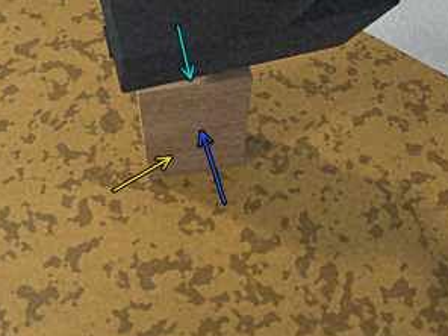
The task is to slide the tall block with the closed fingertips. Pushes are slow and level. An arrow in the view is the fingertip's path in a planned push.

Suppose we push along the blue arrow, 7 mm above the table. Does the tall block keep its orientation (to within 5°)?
No
